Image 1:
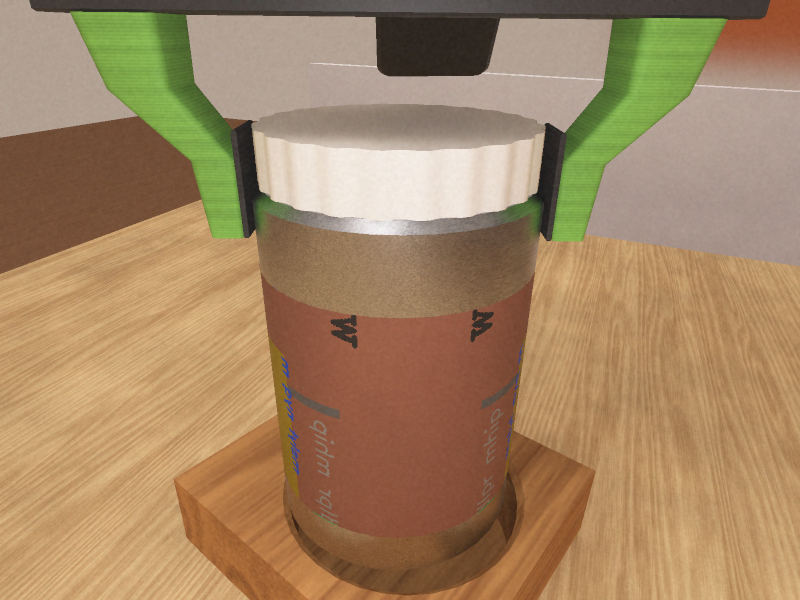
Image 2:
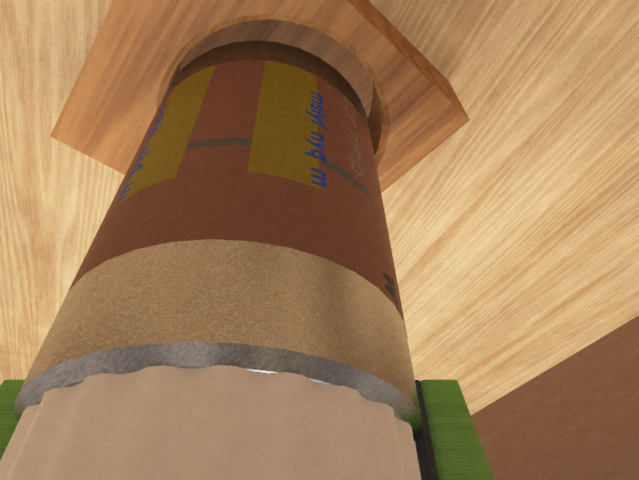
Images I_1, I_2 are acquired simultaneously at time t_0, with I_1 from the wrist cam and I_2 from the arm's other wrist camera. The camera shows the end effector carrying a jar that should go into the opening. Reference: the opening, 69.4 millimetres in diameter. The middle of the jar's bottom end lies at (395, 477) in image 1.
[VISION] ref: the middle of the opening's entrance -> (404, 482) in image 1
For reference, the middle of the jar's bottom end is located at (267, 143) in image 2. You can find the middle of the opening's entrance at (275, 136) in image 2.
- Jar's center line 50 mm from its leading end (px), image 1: (397, 337)
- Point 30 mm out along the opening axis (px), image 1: (407, 404)
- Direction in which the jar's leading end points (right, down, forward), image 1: [-0.01, 0.89, 0.46]
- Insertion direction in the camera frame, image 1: [-0.03, 0.89, 0.45]
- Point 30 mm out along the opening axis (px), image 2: (271, 197)
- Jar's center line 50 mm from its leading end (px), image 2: (252, 262)
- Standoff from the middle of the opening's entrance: 2.7 mm
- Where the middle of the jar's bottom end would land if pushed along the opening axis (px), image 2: (267, 138)
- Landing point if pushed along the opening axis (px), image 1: (395, 484)
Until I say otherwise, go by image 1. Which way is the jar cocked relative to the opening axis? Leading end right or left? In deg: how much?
Right, 1.1 degrees
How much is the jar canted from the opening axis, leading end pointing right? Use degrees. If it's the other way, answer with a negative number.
1.1
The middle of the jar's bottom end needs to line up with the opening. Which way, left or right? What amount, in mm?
Right, 2.5 mm
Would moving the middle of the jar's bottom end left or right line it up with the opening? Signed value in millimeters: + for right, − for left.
2.5
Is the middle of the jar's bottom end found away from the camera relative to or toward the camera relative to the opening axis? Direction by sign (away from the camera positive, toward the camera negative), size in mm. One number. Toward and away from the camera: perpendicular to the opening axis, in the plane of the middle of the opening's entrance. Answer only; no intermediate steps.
-0.8
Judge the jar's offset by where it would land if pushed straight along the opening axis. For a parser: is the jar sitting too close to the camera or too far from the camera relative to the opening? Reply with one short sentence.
It is too close to the camera.
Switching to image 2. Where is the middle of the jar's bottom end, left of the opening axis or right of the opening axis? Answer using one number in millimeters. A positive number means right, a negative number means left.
-2.5
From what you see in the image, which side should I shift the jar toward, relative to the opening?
The right
